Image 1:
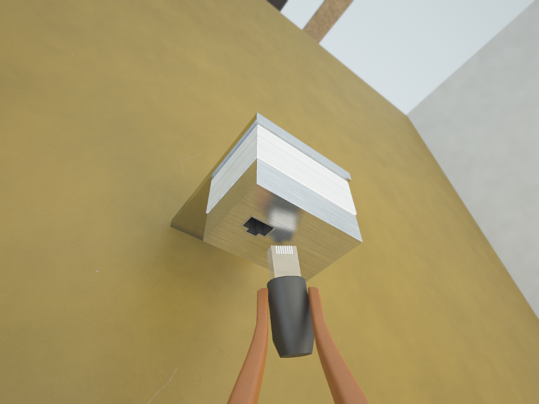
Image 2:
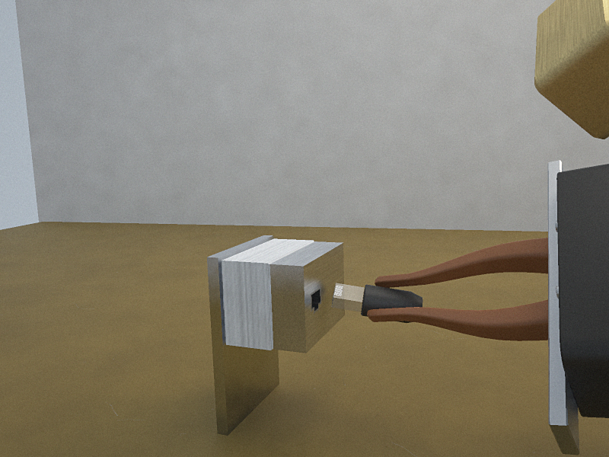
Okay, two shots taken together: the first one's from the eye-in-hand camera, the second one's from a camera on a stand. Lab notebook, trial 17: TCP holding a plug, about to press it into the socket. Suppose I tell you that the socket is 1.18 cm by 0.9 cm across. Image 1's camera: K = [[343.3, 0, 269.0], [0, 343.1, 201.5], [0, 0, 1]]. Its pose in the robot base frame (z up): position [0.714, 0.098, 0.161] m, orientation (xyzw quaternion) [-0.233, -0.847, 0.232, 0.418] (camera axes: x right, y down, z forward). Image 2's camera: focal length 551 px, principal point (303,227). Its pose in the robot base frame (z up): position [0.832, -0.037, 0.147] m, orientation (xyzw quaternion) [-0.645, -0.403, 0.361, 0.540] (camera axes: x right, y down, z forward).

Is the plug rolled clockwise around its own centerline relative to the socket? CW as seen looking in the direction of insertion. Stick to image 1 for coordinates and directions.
No
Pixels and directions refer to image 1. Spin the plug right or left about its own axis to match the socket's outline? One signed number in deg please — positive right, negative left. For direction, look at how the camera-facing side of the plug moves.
22
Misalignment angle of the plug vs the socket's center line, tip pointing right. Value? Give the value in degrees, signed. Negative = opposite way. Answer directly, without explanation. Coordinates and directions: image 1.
-5
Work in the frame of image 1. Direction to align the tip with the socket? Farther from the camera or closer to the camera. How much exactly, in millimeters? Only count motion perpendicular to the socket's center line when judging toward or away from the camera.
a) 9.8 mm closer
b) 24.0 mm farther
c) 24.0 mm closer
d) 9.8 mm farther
a
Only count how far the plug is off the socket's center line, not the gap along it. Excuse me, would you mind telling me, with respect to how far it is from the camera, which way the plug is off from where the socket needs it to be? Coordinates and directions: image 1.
Too far from the camera
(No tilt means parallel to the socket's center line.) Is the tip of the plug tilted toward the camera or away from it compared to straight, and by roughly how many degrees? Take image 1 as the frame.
Toward the camera, 16°
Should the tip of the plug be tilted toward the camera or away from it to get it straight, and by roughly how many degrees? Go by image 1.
Away from the camera, 16°
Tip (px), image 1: (281,248)
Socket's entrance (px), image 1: (258,226)
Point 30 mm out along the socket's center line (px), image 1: (257,286)
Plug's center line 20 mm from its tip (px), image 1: (287,292)
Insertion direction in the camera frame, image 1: [-0.01, -0.69, 0.73]
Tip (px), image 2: (333,295)
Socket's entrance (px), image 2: (315,298)
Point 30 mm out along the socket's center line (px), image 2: (376,303)
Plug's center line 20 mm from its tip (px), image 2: (372,301)
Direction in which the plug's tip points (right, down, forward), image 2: [-0.98, -0.15, 0.12]
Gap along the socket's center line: 4.3 mm
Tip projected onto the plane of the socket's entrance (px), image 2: (325,294)
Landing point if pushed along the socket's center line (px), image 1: (281,240)
